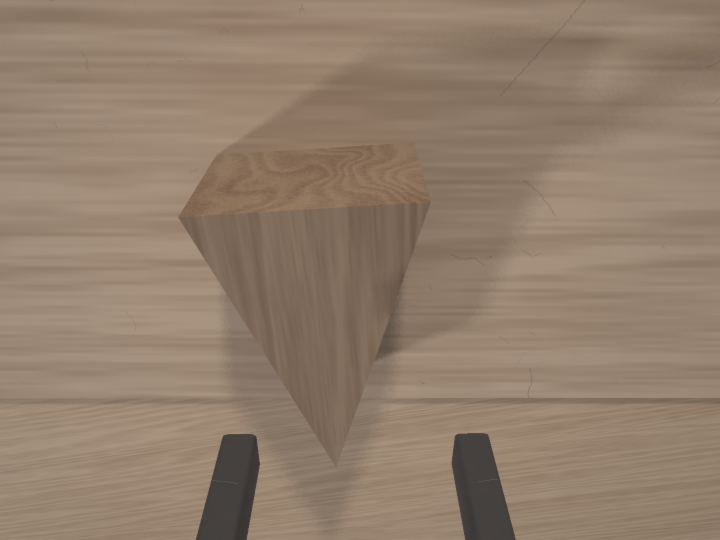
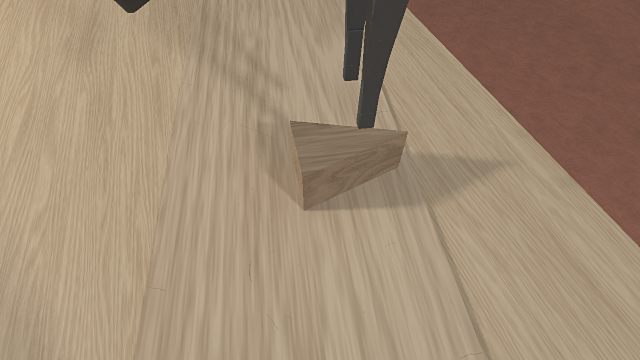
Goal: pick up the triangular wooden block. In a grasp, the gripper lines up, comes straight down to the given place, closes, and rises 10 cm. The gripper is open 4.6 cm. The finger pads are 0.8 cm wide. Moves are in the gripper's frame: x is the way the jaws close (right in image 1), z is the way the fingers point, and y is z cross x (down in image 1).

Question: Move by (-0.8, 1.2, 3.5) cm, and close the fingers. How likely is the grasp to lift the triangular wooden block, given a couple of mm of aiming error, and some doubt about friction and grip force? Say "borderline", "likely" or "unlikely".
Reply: likely
